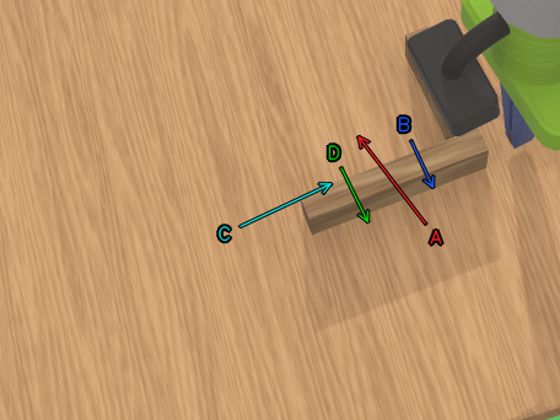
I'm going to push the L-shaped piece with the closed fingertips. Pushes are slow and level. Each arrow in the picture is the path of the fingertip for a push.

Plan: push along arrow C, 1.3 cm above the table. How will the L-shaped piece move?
It slides along with almost no turn.

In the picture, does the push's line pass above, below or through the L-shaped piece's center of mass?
Through it

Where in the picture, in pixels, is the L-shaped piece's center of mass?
[413, 144]

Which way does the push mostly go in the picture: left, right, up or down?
right
